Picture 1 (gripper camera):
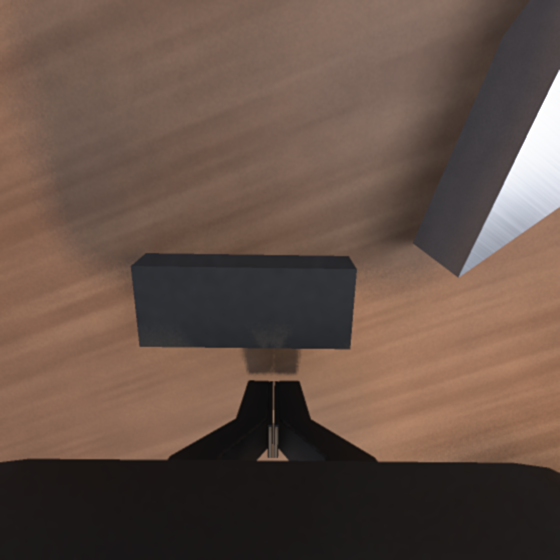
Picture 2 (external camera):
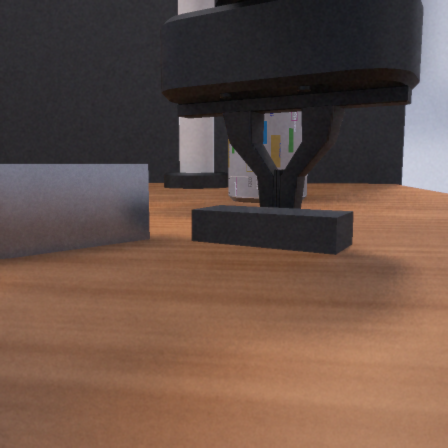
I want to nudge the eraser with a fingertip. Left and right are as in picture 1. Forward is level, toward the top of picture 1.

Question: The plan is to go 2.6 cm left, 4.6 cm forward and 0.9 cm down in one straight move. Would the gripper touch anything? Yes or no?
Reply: Yes
